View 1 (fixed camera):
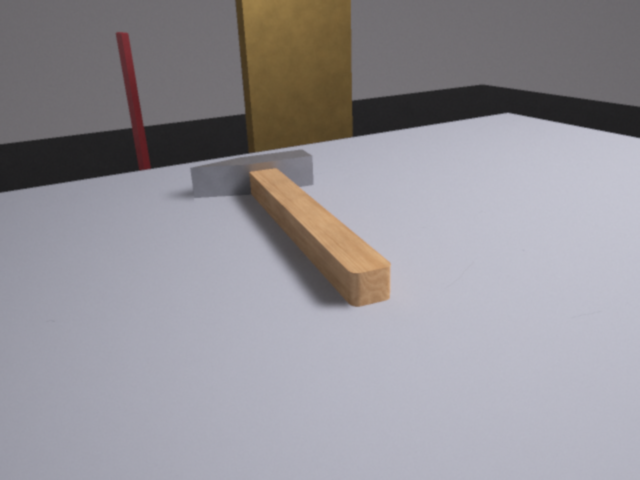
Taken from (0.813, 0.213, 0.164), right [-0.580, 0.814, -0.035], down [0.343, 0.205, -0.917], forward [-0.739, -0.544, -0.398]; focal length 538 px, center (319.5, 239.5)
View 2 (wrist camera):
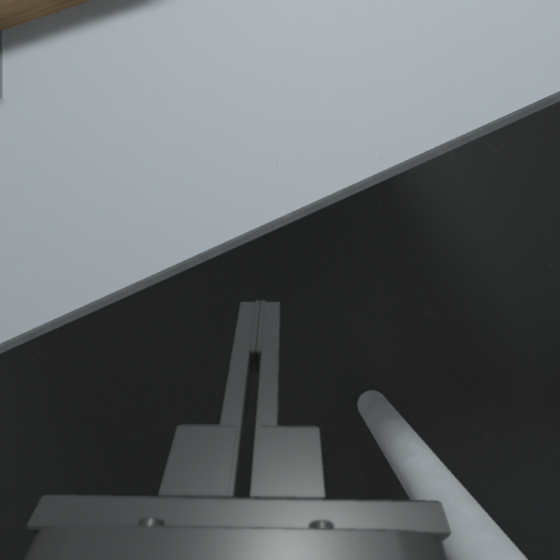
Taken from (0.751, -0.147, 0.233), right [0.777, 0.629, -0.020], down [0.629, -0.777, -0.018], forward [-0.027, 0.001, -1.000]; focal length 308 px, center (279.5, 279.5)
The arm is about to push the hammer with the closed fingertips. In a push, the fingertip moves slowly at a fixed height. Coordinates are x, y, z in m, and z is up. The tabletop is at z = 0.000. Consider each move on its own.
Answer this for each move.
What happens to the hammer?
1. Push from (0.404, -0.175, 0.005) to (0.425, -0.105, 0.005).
It slides, and turns clockwise by about 20° (seen from above).
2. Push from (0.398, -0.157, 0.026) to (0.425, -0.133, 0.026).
It slides along with almost no turn.
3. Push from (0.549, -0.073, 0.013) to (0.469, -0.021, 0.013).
It slides, and turns counterclockwise by about 25° (seen from above).
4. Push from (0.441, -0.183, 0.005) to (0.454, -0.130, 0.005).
It slides, and turns counterclockwise by about 30° (seen from above).
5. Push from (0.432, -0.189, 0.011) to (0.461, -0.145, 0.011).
It slides, and turns counterclockwise by about 25° (seen from above).
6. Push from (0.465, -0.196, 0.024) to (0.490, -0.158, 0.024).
It slides, and turns counterclockwise by about 15° (seen from above).
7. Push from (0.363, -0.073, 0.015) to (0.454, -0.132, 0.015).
It slides along with almost no turn.
